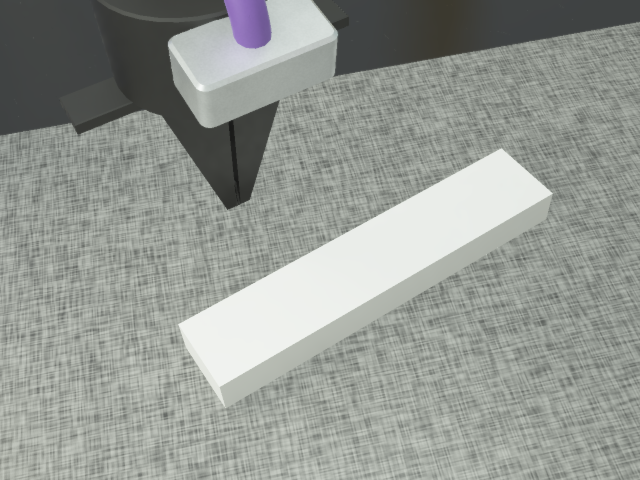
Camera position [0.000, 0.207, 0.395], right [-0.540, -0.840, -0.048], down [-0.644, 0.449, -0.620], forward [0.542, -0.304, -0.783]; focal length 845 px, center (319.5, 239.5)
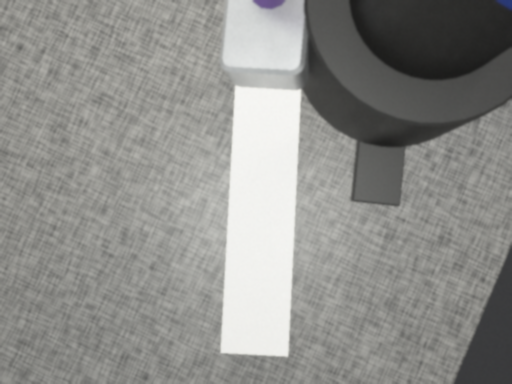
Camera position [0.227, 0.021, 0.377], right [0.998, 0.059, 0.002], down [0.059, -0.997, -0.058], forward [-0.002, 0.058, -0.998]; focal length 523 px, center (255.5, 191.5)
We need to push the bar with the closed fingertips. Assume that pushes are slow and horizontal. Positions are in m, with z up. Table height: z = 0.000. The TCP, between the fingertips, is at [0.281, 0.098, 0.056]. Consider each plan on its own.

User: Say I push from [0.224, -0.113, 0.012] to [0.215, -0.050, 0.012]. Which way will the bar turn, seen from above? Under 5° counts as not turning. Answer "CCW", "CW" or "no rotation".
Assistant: no rotation

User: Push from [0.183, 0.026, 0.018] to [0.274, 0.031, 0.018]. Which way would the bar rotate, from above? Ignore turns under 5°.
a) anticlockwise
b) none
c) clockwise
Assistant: a

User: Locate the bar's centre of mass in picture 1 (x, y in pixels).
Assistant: [374, 268]

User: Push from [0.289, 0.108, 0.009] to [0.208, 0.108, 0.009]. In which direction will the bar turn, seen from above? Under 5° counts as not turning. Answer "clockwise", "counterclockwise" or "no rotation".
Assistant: counterclockwise

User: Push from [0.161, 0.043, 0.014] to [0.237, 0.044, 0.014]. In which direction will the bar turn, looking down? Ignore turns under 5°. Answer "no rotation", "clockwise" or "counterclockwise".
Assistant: no rotation

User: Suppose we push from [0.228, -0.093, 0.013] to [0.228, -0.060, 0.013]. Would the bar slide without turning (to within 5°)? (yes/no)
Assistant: yes

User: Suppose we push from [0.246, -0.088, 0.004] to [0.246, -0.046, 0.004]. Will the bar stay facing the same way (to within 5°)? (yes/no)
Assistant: yes

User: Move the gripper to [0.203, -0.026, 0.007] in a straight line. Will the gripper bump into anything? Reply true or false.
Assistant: true

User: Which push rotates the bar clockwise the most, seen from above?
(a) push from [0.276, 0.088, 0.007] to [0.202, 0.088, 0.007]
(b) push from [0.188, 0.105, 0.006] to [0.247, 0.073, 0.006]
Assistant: (b)

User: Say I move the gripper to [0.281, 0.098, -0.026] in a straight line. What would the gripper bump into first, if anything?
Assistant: The table
